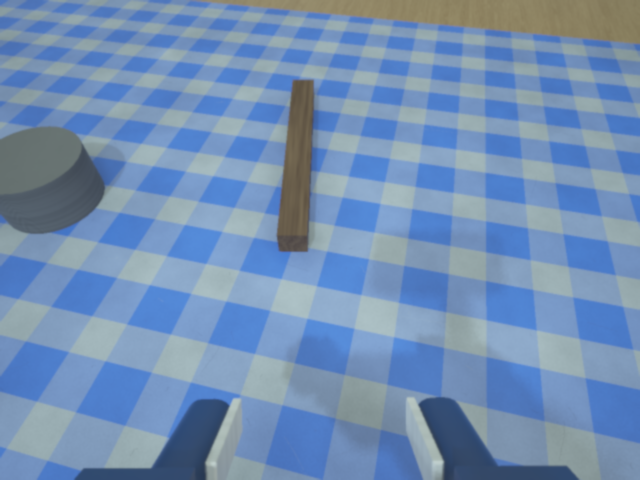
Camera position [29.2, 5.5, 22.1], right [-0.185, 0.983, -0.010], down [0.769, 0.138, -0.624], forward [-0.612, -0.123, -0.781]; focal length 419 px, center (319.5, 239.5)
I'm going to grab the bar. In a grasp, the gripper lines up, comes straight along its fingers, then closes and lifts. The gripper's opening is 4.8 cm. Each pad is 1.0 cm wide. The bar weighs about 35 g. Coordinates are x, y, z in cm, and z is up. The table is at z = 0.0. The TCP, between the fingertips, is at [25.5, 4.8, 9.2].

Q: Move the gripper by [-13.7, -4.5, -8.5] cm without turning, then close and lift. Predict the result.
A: It's held firmly, and lifts cleanly.
